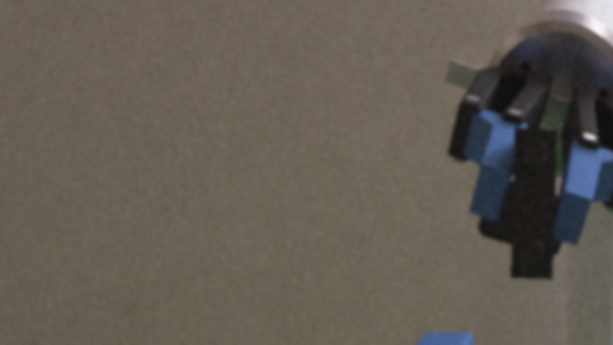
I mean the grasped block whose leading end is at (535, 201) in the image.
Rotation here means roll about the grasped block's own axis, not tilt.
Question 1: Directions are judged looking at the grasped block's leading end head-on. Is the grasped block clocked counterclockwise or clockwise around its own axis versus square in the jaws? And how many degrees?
14° counterclockwise

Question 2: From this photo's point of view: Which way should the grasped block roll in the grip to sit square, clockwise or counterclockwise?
Clockwise

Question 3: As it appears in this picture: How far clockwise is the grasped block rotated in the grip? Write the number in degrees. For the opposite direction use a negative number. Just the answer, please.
-14

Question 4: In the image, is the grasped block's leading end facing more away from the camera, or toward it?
Toward

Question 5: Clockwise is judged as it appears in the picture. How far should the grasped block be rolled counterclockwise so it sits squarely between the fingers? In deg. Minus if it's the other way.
-14
